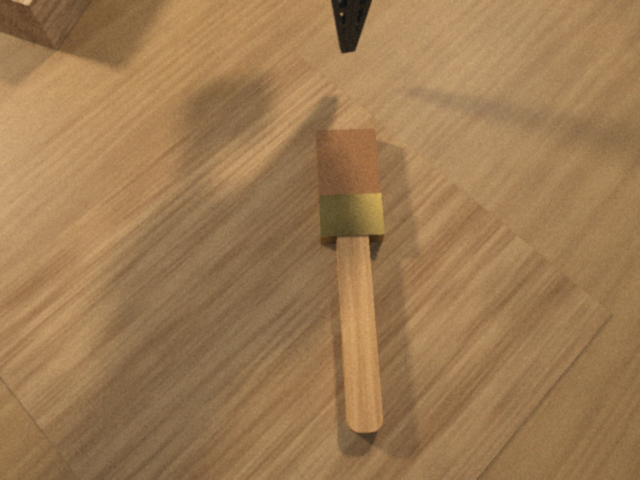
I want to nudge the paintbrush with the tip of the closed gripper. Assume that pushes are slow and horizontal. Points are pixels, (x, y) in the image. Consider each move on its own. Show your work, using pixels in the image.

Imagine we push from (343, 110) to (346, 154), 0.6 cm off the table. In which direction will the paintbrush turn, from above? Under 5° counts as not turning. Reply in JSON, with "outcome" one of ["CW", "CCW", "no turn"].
Center of mass: (352, 245)
The line of the push goes through the center of mass.
That leaves almost no lever to turn it.
Answer: {"outcome": "no turn"}

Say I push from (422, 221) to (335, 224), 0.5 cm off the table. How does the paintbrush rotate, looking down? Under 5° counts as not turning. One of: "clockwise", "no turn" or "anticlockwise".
Center of mass: (352, 245)
Looking along the push, its line passes 1.4 cm right of the center of mass.
Pushing on the right turns it counterclockwise.
Answer: anticlockwise
